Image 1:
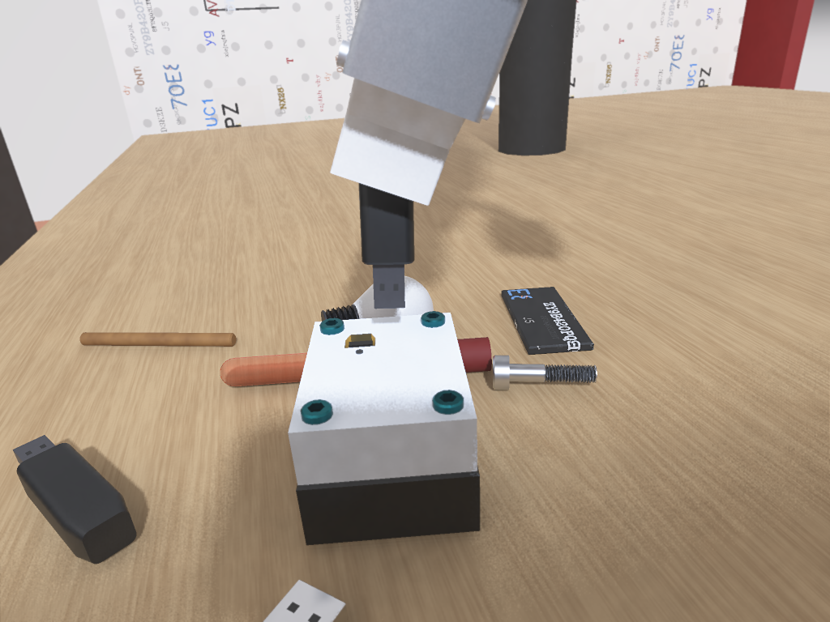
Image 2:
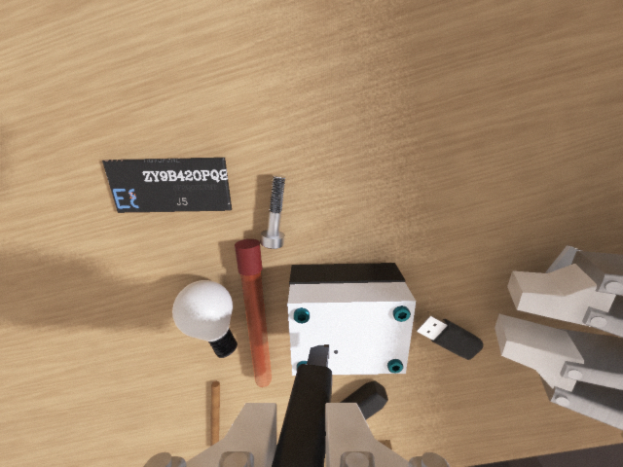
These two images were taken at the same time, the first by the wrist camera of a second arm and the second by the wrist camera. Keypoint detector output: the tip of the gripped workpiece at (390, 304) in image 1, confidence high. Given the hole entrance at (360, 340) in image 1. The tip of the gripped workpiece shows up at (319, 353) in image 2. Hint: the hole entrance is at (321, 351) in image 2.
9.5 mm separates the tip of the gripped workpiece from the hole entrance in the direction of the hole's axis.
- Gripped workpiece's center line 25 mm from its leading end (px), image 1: (387, 209)
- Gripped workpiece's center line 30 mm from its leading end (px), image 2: (305, 428)
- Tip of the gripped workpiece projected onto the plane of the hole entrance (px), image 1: (392, 336)
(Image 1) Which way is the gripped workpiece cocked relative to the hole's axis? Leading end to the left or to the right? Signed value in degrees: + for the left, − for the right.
+3
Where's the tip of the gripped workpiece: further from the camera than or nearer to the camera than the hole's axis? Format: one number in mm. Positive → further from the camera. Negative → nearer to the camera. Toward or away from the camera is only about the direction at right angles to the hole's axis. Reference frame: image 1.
0
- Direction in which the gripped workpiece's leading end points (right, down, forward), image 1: [0.01, 0.96, 0.28]
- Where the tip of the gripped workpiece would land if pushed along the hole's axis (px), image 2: (318, 336)
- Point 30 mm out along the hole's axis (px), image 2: (324, 420)
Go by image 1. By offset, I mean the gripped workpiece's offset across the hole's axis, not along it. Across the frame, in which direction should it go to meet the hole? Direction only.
left
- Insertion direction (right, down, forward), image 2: [0.00, -0.37, 0.93]
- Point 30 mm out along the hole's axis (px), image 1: (348, 233)
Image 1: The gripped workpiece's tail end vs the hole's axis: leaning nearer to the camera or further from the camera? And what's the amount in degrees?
Further, 9°
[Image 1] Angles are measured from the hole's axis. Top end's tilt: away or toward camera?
away
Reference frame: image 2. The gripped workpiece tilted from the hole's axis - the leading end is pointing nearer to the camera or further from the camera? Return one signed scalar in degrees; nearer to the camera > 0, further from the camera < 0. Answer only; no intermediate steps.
-3
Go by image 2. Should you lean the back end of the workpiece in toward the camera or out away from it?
away
